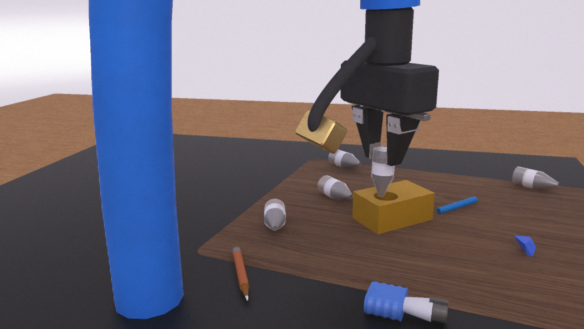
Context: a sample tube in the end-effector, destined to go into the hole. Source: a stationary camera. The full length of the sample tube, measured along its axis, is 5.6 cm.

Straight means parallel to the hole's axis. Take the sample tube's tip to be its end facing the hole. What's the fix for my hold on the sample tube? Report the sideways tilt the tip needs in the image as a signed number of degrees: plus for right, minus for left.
2°

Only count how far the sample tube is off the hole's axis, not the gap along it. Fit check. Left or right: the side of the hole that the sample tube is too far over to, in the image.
Left

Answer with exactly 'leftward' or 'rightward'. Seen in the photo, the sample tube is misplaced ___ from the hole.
leftward
